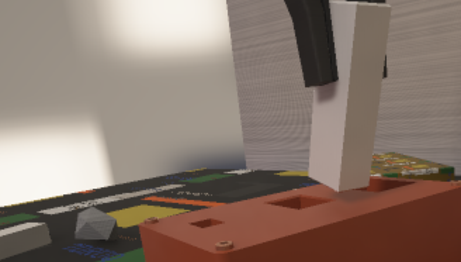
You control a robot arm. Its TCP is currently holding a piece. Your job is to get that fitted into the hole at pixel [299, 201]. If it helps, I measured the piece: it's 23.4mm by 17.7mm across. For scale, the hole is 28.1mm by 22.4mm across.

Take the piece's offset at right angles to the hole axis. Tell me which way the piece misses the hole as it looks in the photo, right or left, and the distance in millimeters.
Right, 19.0 millimeters

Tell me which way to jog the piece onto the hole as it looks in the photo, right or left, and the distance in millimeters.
Left, 19.0 millimeters

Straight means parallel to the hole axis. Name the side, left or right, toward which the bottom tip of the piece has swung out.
left

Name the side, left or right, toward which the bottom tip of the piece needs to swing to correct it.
right

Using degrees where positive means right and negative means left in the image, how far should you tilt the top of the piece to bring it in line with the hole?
-8°

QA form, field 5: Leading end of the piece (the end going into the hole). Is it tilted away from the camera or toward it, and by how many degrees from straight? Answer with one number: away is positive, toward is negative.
10°

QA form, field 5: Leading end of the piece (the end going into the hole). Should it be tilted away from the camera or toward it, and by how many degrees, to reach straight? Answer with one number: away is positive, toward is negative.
-10°
